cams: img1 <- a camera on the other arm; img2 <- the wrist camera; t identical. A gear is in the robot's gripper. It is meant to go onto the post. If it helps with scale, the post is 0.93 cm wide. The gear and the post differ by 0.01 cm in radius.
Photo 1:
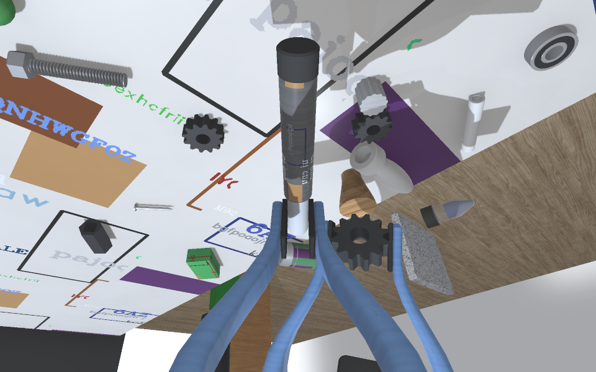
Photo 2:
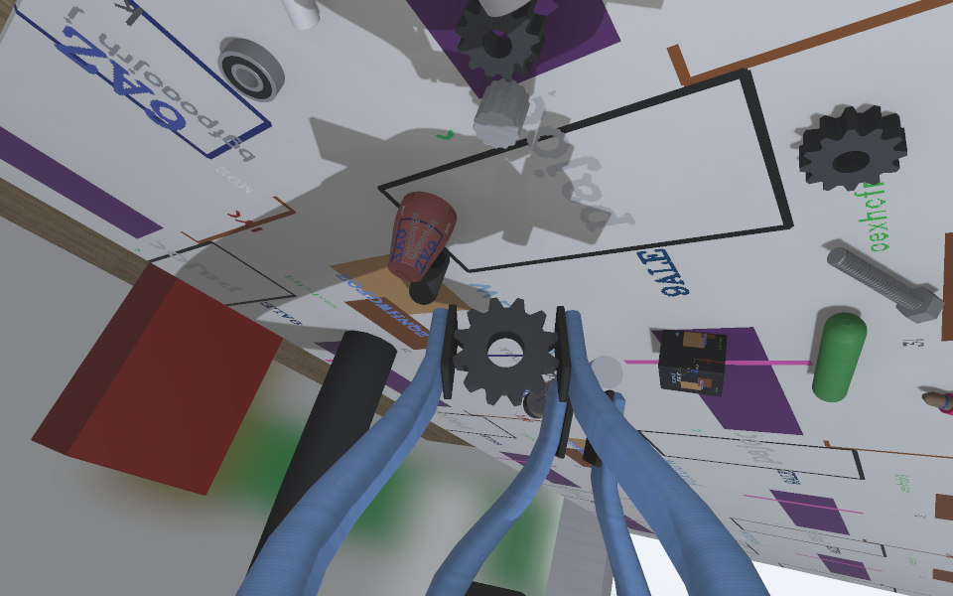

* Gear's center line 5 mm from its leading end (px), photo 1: [359, 241]
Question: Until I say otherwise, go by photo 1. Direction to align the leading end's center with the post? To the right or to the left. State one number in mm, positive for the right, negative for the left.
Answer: -29.1
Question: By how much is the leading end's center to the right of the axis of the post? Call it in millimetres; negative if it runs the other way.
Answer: 29.1
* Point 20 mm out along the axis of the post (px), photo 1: [297, 249]
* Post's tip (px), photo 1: [297, 227]
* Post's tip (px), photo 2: [606, 371]
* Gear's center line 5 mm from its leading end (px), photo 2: [505, 352]
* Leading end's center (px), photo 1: [359, 235]
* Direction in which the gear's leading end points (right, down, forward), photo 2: [0.05, 0.30, 0.95]
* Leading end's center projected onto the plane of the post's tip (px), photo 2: [503, 357]
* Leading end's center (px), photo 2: [505, 355]
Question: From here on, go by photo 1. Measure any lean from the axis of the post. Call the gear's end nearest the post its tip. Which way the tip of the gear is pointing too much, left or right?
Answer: It points too much to the left.
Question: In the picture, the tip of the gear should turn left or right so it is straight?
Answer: right
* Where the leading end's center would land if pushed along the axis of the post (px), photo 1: [360, 232]
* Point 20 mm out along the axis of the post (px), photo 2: [636, 358]
